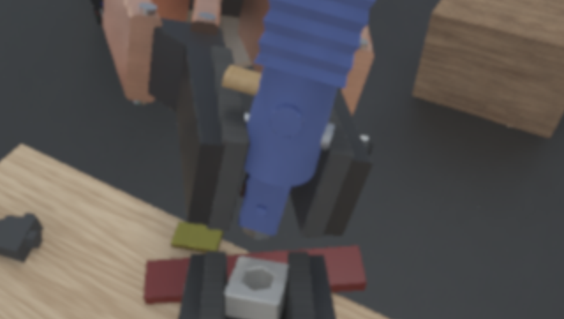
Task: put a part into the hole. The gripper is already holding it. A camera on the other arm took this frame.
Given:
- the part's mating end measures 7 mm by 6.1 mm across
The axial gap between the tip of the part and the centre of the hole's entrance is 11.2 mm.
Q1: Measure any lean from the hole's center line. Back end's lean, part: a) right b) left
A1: a
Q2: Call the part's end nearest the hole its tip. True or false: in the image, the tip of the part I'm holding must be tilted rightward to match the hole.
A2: True
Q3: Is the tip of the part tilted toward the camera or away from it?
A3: away
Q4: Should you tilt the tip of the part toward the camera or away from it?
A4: toward
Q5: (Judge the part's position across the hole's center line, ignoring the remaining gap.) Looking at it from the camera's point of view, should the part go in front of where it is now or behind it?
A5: front
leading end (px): (256, 230)
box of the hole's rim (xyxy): [241, 267, 274, 289]
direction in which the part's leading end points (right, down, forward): [-0.20, 0.76, 0.62]
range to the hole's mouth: 12.6 cm
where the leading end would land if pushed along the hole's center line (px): (255, 267)
